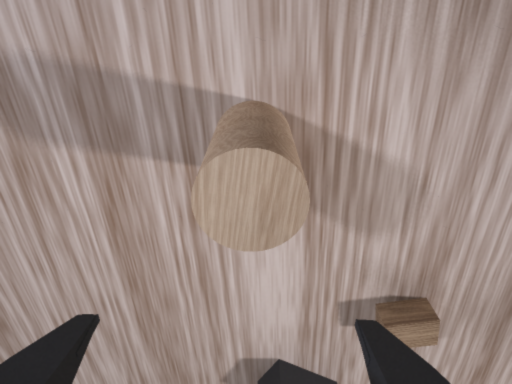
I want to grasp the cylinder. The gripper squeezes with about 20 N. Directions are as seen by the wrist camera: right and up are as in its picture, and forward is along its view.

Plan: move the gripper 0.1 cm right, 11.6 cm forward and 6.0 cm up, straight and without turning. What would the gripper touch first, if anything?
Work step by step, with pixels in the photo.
Path of the gripper's tip: (227, 319) to (241, 184)
Height above the table: 17.4 cm to 4.3 cm
After 11.0 cm, the body of the gripper hits the cylinder at (295, 233).
Answer: The cylinder
